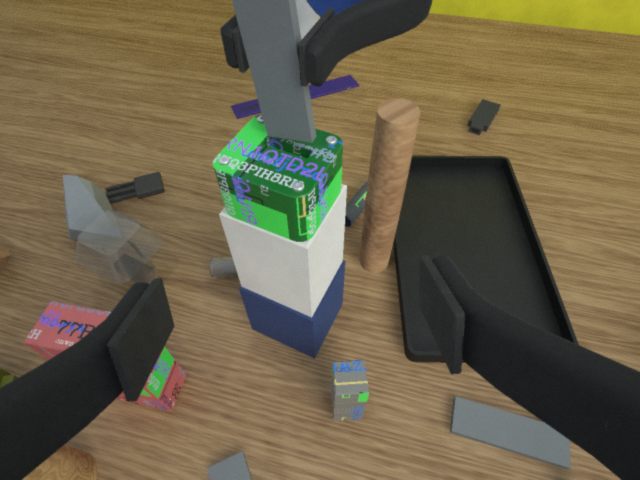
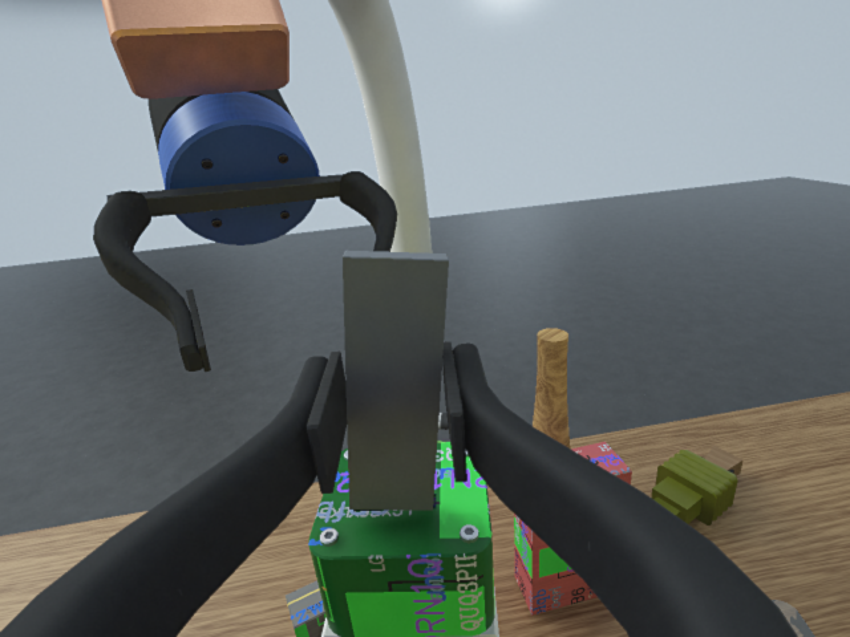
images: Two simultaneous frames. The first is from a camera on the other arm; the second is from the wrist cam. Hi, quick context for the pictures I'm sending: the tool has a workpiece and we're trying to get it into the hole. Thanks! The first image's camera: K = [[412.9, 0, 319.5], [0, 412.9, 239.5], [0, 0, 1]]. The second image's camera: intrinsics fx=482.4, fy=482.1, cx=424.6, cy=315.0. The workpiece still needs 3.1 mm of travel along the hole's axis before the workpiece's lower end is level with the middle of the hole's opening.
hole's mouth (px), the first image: [287, 147]
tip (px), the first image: [291, 136]
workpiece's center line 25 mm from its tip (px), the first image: [280, 80]
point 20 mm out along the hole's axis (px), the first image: [283, 106]
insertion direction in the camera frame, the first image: [0.01, 0.61, 0.80]
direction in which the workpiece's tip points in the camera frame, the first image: [0.12, 0.64, 0.76]
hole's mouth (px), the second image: [395, 502]
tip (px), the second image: [391, 503]
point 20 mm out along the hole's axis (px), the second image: [386, 440]
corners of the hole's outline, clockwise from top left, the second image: [356, 496], [436, 493], [436, 508], [352, 511]
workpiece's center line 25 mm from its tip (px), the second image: [393, 422]
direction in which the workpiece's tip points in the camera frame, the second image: [-0.04, 0.92, 0.40]
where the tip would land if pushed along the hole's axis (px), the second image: [393, 513]
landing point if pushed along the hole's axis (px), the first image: [292, 142]
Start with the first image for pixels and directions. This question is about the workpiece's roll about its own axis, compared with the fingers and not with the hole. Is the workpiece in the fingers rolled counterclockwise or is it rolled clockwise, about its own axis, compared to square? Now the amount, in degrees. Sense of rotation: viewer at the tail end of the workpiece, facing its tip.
0°
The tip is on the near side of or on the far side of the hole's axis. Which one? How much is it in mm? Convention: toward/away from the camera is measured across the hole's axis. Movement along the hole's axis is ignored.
2.9 mm to the far side
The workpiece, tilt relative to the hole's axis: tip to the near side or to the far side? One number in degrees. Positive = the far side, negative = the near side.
-4
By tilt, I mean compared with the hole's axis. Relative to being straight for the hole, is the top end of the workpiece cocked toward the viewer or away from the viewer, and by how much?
Away from the viewer, 4°
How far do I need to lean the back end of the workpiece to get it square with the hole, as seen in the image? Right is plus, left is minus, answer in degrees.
6°
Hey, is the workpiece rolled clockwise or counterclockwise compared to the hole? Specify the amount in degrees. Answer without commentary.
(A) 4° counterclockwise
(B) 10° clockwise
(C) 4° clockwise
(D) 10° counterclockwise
A
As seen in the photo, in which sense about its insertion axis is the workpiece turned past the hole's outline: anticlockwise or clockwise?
anticlockwise
